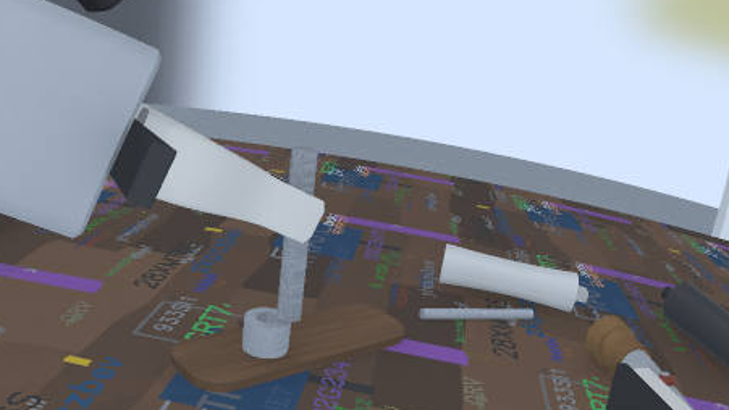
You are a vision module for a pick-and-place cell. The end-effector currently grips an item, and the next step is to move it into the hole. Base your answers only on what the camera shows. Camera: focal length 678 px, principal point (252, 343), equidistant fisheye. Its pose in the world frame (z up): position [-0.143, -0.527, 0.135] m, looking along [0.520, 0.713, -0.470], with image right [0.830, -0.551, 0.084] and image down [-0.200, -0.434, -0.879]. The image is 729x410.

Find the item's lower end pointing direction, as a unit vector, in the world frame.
[0.00, -0.03, -1.00]

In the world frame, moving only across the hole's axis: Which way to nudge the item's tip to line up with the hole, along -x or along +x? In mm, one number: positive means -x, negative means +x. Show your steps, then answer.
Move right ≈ -7.1 mm, along [0.78, -0.62, 0.00]
Move farther from the camera ≈ 1.7 mm, along [0.62, 0.78, 0.00]
x: -7.1 × 0.78 + 1.7 × 0.62 = -4.5 mm
Answer: 4.5

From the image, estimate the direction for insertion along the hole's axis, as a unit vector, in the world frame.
[0.00, 0.00, -1.00]

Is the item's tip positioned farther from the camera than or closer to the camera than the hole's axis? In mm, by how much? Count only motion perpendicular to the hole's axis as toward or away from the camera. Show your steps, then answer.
Lower end at (288, 318), hole at (268, 317)
Gap along the axis ≈ 1.4 mm
Pushed straight in, it lands at (287, 322)
Its miss has a component of 2.1 px closer to the camera
Scale that way ≈ 1.23 px/mm
Offset = 2.1 / 1.23 = 1.7 mm
Answer: 1.7 mm closer

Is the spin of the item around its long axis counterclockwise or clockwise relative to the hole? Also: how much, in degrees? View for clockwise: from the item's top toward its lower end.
Can't tell exactly from this view: probably between 15° clockwise and 14° counterclockwise. I'd look again from closer, or from another side.

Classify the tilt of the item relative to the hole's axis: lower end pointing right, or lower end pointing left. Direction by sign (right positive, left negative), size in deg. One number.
1

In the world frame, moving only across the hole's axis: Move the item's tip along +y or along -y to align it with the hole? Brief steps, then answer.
Move right ≈ -7.1 mm, along [0.78, -0.62, 0.00]
Move farther from the camera ≈ 1.7 mm, along [0.62, 0.78, 0.00]
y: -7.1 × -0.62 + 1.7 × 0.78 = 5.7 mm
Answer: +y

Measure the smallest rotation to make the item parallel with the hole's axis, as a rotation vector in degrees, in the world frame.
[2, 0, 0]
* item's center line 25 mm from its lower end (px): (294, 251)
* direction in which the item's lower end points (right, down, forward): [-0.07, 0.89, 0.45]
